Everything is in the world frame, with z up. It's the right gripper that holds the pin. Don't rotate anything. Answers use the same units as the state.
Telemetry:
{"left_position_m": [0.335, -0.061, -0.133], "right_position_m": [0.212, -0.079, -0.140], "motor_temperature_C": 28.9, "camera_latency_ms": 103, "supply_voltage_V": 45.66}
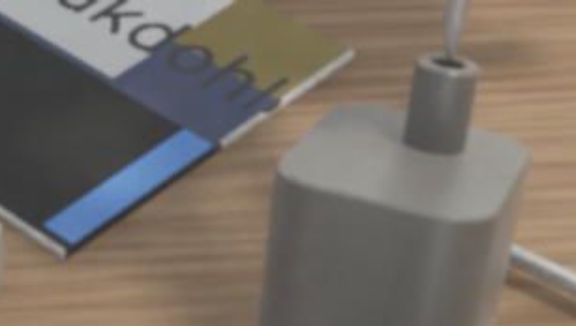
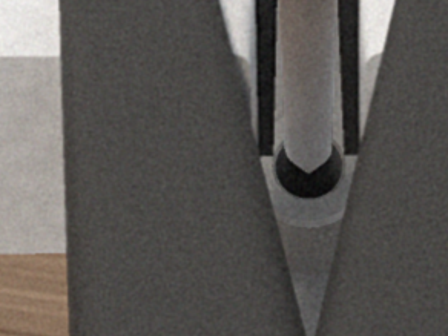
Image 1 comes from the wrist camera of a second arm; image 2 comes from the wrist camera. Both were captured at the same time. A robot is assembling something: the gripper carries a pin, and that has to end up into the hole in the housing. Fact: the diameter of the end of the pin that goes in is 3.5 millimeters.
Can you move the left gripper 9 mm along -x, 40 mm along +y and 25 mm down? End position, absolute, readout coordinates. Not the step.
[0.326, -0.021, -0.158]
